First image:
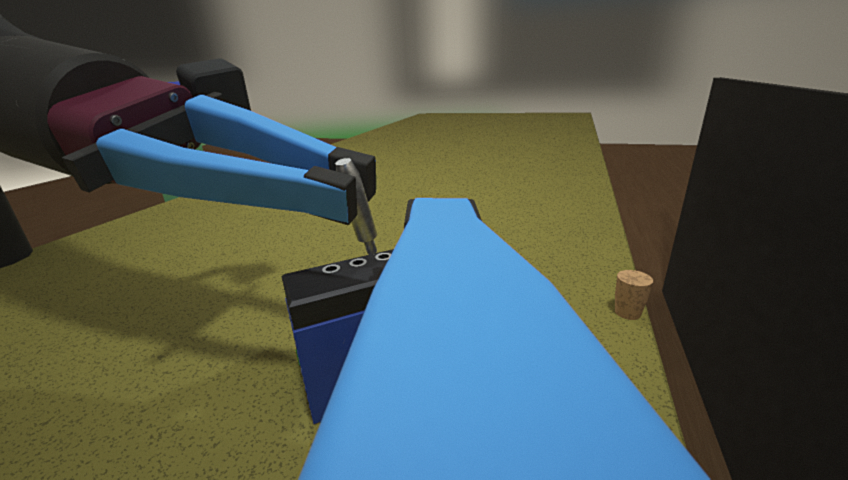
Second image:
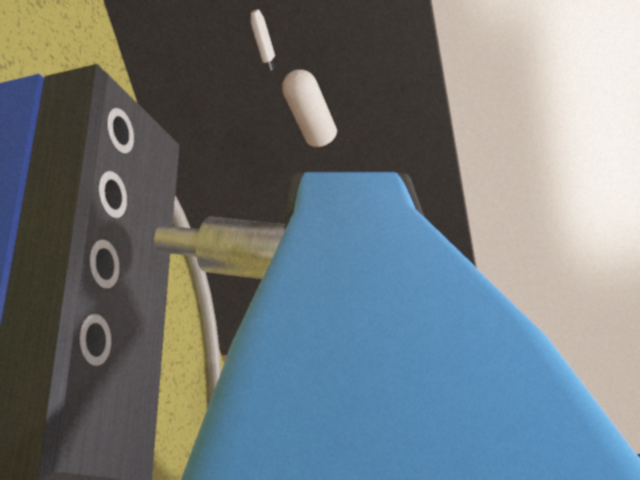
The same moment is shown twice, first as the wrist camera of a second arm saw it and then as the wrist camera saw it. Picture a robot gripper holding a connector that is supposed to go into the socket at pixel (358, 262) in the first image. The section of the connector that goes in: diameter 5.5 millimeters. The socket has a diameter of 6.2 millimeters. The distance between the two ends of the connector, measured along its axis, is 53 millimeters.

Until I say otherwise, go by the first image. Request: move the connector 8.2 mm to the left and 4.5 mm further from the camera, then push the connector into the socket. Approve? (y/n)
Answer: No. Tilt the connector's tail end 10° to the right and 10° further from the camera, pivoting on its tip. Then make that move, and slide it straight in.
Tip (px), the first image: [372, 252]
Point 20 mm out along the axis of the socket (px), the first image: [353, 228]
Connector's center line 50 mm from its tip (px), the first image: [344, 166]
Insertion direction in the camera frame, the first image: [0.04, 0.91, 0.41]
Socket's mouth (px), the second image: [105, 264]
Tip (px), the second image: [157, 238]
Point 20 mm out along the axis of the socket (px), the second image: [200, 250]
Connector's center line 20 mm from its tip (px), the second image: [251, 249]
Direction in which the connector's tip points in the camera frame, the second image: [-0.96, -0.10, 0.25]
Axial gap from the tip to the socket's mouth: 6.8 mm
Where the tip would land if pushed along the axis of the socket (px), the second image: [127, 242]
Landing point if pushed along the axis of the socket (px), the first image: [373, 264]
